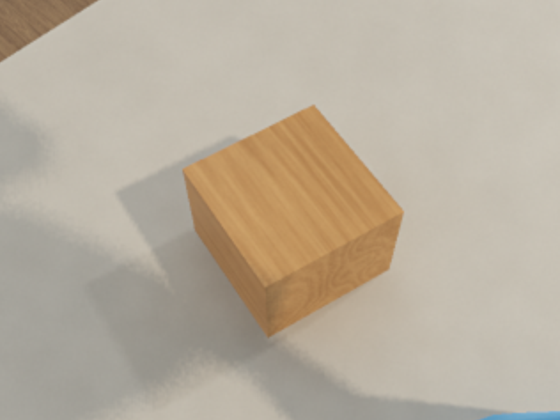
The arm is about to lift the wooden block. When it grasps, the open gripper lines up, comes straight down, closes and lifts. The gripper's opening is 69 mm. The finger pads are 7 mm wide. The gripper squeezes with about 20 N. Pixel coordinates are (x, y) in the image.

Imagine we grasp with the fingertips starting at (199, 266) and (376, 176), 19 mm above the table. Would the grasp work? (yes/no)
yes
